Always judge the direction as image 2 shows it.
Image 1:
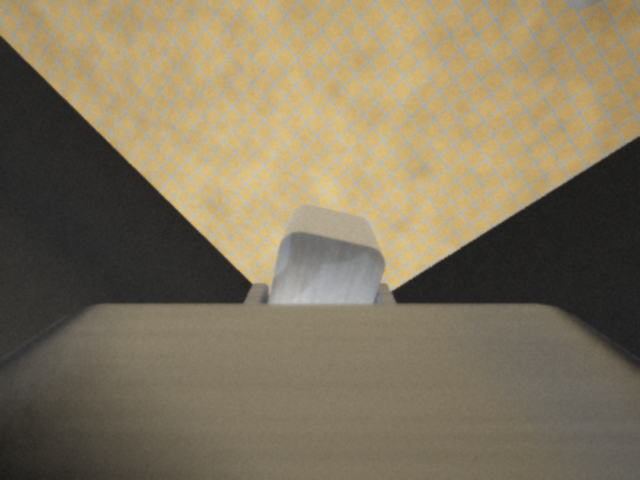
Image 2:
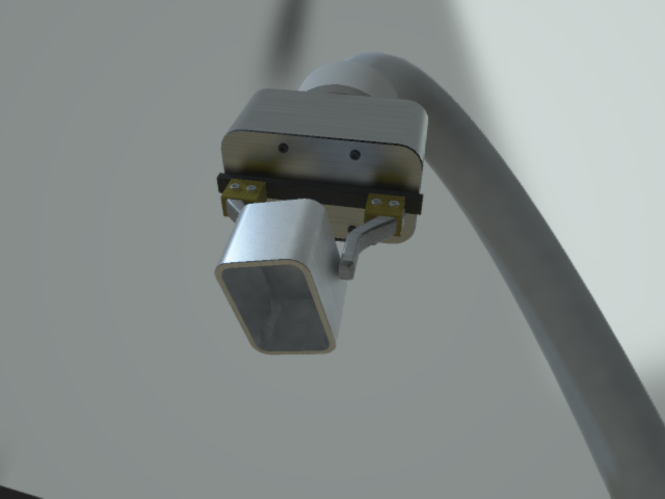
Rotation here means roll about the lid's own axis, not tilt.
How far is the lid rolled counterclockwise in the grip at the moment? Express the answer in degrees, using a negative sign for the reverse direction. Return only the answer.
13
